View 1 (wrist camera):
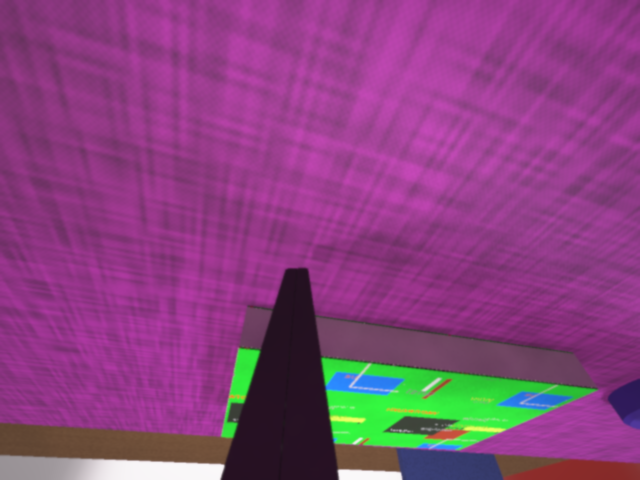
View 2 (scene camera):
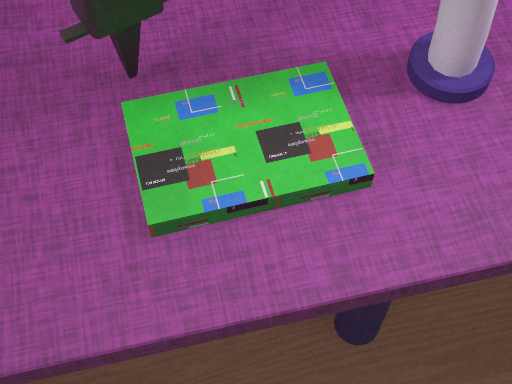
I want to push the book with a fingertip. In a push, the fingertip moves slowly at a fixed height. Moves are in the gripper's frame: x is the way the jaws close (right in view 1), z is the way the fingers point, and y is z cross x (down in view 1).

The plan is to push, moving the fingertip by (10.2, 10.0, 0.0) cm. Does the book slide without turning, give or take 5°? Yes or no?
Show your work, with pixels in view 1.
The push goes from (297, 272) to (468, 370).
In view 1, it goes mostly right.
The center of mass is at (383, 398).
The push's line passes above the center of mass.
Pushing right, above the center of mass, turns it clockwise.
Answer: No

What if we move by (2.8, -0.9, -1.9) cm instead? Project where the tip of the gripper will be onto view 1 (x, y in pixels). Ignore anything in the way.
(376, 294)

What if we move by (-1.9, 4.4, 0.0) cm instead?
(267, 330)
